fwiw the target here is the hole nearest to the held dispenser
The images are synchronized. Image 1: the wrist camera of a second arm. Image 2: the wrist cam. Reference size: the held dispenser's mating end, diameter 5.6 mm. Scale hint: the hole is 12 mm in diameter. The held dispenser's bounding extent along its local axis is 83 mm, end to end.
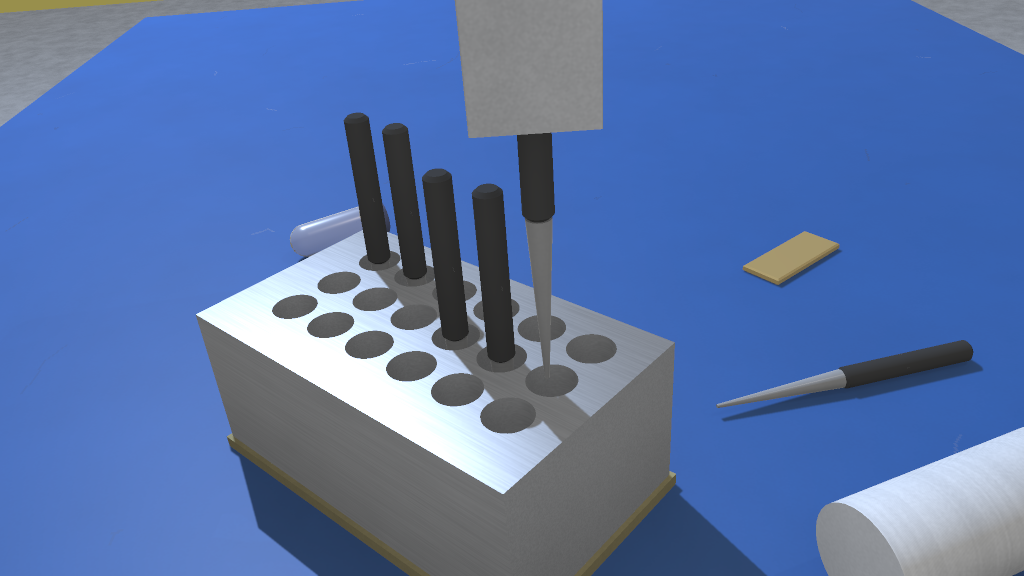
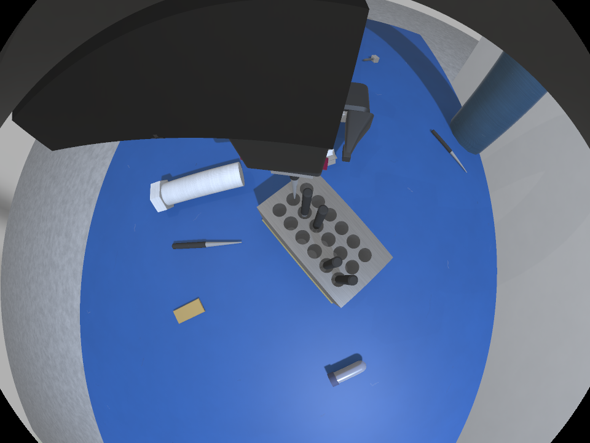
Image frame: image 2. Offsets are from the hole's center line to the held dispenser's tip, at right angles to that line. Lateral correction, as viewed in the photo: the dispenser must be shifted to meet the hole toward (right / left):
Left

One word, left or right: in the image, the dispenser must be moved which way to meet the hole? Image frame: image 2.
left
